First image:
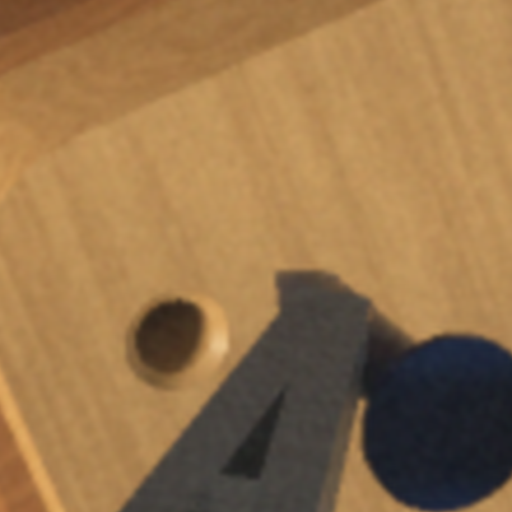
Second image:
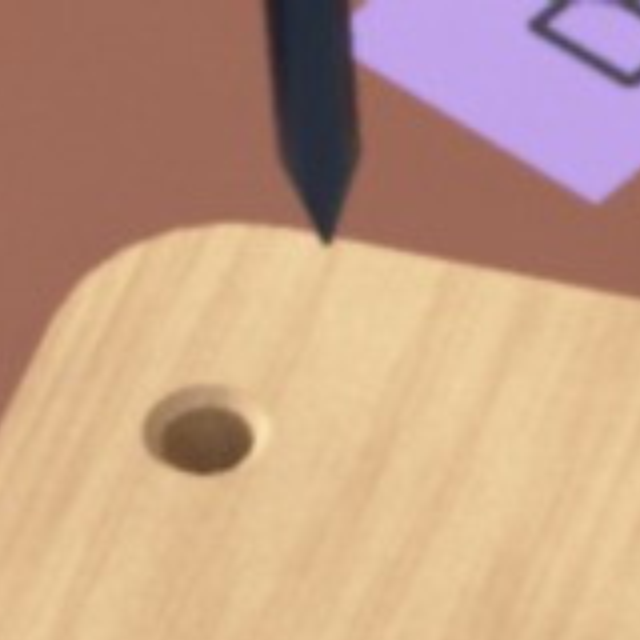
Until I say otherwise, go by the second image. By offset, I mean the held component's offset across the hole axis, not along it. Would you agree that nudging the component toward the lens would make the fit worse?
No
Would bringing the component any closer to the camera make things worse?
No
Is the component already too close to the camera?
No
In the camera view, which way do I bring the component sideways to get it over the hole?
To the left
